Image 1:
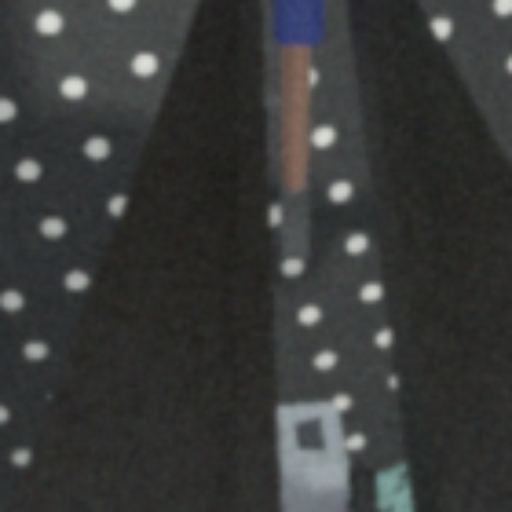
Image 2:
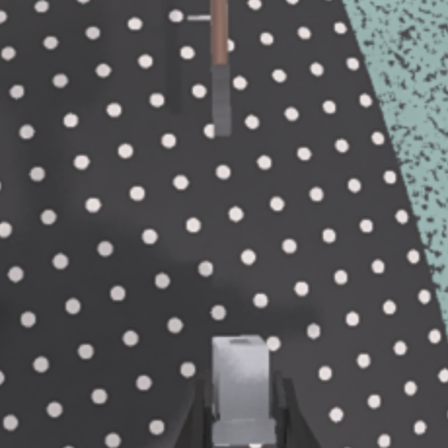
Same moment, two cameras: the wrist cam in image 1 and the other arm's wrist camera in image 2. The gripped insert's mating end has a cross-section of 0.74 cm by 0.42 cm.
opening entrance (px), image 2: (239, 341)
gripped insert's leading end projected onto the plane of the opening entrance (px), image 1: (292, 435)
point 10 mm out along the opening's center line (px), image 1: (310, 402)
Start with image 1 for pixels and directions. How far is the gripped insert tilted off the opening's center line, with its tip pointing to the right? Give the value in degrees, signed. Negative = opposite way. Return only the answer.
-0.3
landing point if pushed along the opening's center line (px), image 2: (226, 341)
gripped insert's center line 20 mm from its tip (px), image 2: (220, 55)
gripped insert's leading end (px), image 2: (221, 135)
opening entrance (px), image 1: (309, 434)
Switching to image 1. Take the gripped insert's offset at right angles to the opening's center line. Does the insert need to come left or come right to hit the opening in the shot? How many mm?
Right, 3 mm
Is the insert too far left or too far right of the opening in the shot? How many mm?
Left, 3 mm
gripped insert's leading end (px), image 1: (293, 244)
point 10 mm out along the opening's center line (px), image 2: (238, 301)
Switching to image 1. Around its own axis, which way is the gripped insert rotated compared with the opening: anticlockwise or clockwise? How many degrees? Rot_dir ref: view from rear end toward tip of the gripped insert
Hard to tell from this view: somewhere between 18.0 degrees clockwise and 10.0 degrees anticlockwise. I'd look again from closer, or from another side.
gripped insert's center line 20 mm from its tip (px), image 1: (294, 152)
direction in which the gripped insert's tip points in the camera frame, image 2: [0.02, 0.98, 0.18]
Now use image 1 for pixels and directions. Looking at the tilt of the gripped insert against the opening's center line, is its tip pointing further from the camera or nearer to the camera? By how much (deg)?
2.0 degrees further
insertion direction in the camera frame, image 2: [0.02, 0.99, 0.15]
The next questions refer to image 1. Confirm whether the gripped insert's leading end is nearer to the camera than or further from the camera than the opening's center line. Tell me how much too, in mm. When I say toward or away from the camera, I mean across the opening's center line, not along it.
0 mm
